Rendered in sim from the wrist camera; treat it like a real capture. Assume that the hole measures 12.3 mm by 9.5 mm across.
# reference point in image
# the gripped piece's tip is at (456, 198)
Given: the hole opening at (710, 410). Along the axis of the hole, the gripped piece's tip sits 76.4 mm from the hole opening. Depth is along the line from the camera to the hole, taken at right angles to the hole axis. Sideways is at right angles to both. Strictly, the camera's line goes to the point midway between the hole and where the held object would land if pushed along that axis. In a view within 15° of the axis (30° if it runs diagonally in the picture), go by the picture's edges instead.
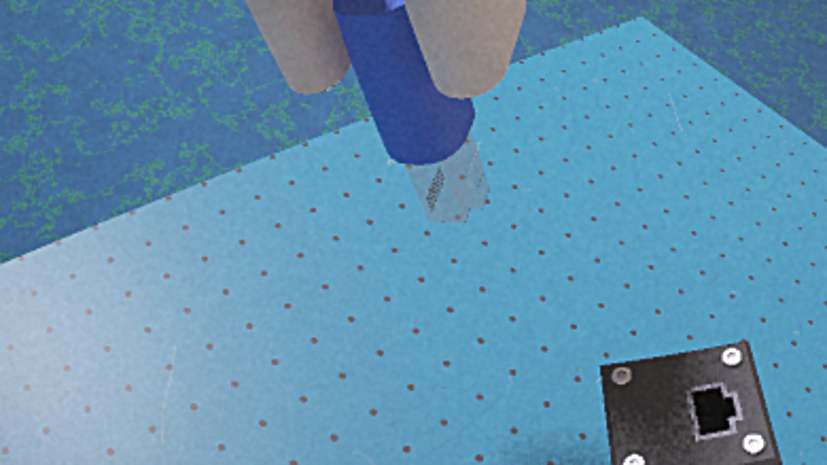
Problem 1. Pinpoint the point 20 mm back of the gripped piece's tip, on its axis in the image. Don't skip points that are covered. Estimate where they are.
(422, 107)
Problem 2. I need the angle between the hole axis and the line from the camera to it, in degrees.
27
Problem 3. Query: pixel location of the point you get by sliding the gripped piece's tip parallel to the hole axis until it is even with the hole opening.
(551, 410)
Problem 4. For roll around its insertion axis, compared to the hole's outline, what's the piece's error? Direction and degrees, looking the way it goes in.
Clockwise 12°
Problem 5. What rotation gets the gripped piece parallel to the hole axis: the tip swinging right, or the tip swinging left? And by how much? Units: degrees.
0°
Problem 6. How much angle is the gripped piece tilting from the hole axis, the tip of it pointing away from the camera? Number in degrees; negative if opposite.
0
